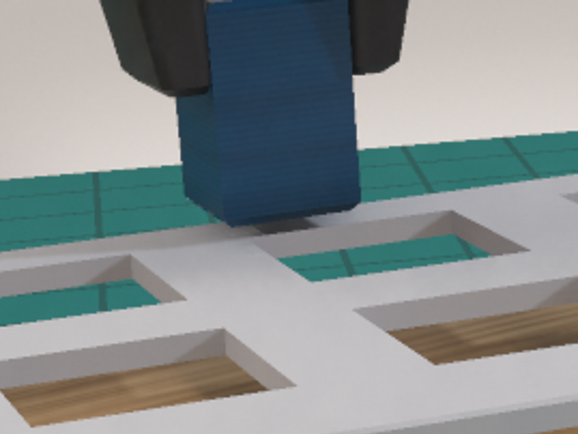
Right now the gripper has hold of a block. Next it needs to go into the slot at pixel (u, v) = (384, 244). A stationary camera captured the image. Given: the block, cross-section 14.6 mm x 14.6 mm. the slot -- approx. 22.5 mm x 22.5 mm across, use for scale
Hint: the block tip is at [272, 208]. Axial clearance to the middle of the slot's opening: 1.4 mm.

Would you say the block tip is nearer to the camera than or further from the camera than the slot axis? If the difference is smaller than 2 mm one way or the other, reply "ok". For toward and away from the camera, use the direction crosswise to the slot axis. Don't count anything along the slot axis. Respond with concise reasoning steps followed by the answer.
Leading end at [272, 208], slot at [384, 244]
Gap along the axis ≈ 1.4 mm
Pushed straight in, it lands at [273, 222]
Its miss has a component of 30.2 px further from the camera
Scale that way ≈ 2.12 px/mm
Offset = 30.2 / 2.12 = 14.2 mm
=> Further
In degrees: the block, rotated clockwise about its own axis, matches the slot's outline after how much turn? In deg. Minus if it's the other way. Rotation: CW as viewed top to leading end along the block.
1
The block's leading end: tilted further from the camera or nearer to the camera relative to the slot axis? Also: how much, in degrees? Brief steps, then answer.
Leading end at [272, 208]
20 mm back along its center line: [256, 10]
If it were straight, that would be at [256, 10]
The difference has a component of 0.0 px nearer to the camera
At about 1.4 px/mm, that's 0.0 / 1.4 = 0.0 mm
Its top leans asin(0.0 / 20) = 0° that way
=> 0 deg
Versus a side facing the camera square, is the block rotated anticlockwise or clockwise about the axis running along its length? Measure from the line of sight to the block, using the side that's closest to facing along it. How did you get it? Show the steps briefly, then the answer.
Across its leading end, its midline runs from [213, 216] to [330, 200]
Square to the camera, that would run from [211, 212] to [333, 203]
So it's rolled about 17° anticlockwise
=> Anticlockwise
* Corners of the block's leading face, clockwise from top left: [196, 205], [311, 189], [350, 211], [231, 227]
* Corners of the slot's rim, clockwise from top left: [244, 238], [451, 209], [531, 251], [310, 282]
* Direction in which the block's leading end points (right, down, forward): [0.06, 0.91, 0.40]
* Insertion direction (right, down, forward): [0.06, 0.91, 0.40]
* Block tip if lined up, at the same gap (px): [383, 230]
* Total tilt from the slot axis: 0 deg
